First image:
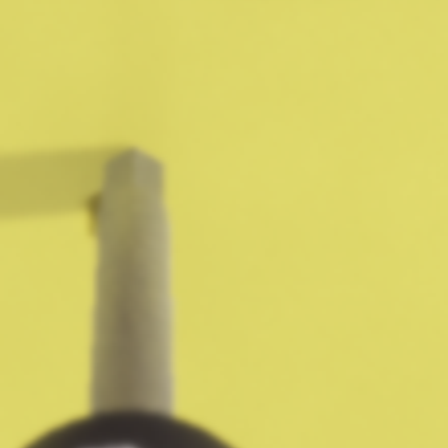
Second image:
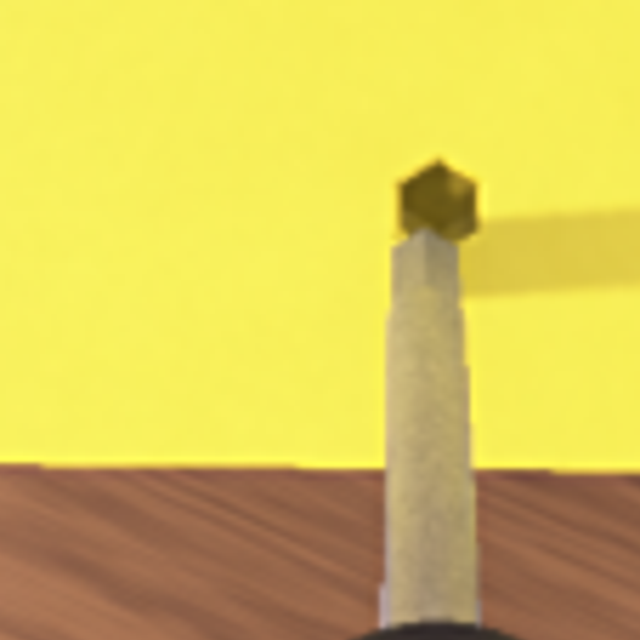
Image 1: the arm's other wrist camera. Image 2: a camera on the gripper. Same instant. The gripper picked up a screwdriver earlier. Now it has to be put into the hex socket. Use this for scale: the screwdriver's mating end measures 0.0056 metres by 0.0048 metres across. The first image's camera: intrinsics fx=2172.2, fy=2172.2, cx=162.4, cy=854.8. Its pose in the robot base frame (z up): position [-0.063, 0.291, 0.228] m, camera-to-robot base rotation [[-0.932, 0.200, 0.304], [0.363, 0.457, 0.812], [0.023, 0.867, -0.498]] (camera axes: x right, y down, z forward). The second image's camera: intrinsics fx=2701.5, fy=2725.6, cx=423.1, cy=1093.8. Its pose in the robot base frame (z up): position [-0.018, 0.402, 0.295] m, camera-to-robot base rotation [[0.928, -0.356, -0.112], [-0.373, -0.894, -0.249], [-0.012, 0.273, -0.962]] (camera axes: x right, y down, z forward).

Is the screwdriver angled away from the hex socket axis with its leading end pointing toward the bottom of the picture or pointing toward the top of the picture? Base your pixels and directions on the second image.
Up

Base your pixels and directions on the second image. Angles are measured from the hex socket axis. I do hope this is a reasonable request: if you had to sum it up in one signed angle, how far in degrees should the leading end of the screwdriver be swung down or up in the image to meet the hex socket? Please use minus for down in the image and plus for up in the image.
-8°

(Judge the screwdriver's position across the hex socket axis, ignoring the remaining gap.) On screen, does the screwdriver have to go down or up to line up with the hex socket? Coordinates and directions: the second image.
Up

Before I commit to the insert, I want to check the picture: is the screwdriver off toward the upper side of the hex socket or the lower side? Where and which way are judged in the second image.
It's off toward the lower side in the picture.
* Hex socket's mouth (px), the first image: (121, 219)
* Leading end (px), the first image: (134, 179)
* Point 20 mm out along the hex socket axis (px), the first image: (125, 346)
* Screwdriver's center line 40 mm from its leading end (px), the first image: (131, 382)
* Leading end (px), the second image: (424, 265)
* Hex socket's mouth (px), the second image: (439, 209)
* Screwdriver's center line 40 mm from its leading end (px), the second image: (430, 543)
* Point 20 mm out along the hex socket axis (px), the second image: (436, 291)
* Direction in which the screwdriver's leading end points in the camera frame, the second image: [-0.01, -0.65, 0.76]
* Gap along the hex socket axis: 0 mm
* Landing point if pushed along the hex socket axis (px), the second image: (424, 263)
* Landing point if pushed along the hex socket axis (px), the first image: (134, 176)
